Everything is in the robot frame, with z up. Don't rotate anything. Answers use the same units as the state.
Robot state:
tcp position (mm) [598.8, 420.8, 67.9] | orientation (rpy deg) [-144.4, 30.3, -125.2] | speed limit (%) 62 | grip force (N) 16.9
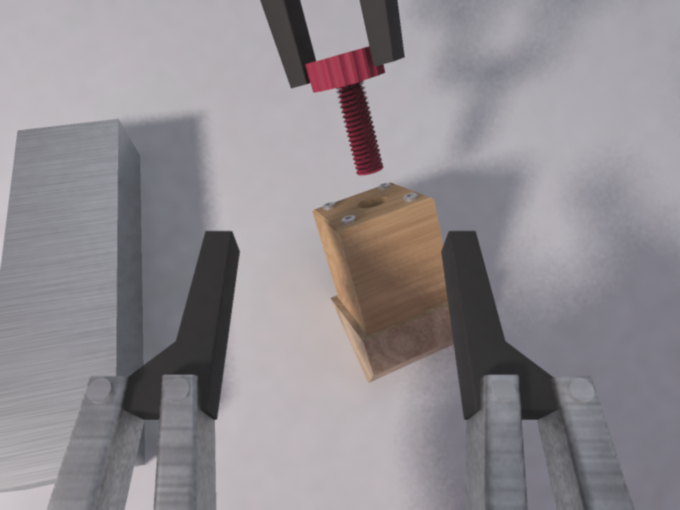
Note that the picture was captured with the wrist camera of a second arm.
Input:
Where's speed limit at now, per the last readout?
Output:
62%
